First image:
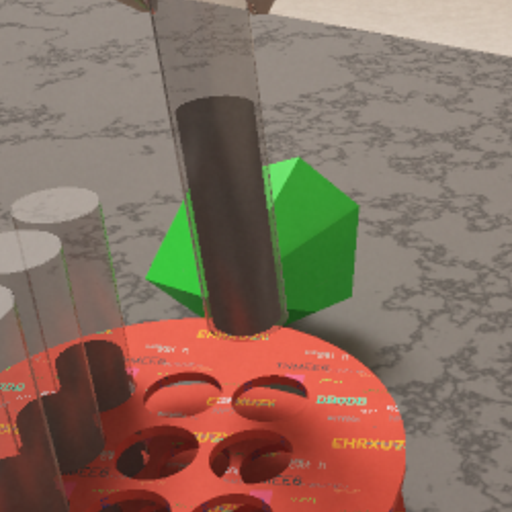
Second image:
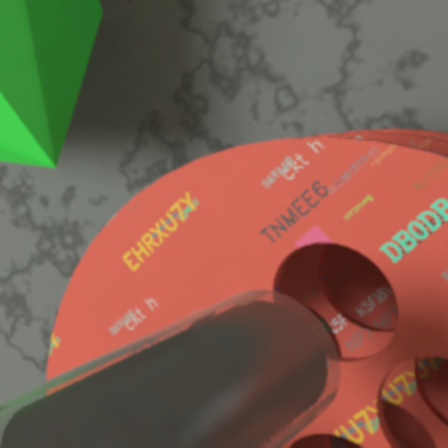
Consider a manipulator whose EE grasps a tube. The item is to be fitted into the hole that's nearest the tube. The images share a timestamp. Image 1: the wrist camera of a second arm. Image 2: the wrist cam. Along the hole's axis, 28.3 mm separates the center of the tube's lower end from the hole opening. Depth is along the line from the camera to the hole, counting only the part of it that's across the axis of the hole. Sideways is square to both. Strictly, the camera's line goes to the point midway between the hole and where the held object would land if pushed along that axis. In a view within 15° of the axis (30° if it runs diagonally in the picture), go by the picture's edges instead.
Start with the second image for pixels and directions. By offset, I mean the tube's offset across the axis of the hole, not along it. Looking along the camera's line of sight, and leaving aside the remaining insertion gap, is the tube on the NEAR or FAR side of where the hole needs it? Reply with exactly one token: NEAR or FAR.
FAR

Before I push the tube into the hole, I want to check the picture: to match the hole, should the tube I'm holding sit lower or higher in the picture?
higher

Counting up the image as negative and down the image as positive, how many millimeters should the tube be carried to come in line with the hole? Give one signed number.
-3 mm

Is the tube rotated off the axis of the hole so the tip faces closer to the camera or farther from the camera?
Closer
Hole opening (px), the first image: x=269, y=397
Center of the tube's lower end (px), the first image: x=248, y=322
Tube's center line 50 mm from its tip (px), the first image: x=222, y=156
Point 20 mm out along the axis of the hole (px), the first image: x=264, y=342
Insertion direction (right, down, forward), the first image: [-0.02, 0.85, 0.52]
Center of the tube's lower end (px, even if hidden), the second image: x=273, y=354
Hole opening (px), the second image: x=332, y=301
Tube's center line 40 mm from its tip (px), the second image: x=156, y=425
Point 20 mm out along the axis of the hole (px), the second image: x=296, y=321
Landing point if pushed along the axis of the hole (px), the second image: x=327, y=321
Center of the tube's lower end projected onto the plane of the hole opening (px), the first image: x=256, y=401

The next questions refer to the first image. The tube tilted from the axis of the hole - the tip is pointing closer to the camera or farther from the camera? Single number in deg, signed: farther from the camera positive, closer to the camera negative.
-0.6

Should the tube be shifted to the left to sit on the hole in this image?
No

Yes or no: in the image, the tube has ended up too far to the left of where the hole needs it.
Yes
